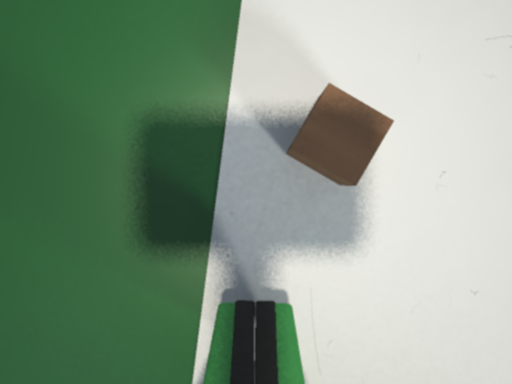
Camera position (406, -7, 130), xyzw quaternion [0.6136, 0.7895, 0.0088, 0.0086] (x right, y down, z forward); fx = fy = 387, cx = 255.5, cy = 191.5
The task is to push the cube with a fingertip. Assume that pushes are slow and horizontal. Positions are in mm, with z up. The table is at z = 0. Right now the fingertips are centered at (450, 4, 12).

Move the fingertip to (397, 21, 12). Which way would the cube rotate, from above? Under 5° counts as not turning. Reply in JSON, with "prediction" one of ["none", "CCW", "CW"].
{"prediction": "CCW"}
